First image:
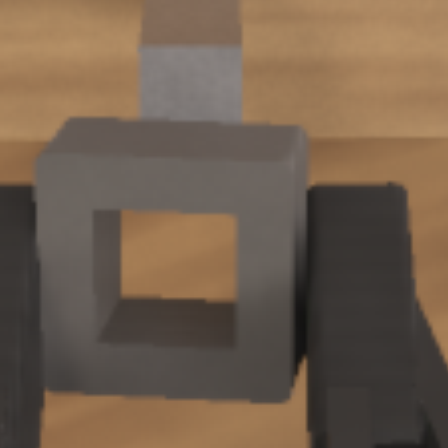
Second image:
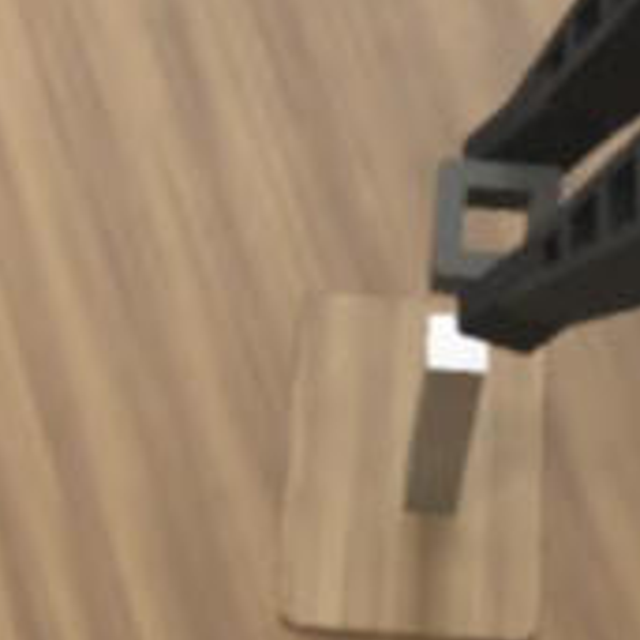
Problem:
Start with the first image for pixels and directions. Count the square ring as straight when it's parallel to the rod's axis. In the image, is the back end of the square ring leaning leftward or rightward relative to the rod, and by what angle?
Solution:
Leftward, 10°

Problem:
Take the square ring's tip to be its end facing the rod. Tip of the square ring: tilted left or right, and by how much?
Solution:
Right by 10°

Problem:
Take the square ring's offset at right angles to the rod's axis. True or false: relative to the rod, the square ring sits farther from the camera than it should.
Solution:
True

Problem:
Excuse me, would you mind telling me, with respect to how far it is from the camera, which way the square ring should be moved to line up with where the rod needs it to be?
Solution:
Nearer the camera

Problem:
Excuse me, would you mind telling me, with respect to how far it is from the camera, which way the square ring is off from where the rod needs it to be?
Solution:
Too far from the camera
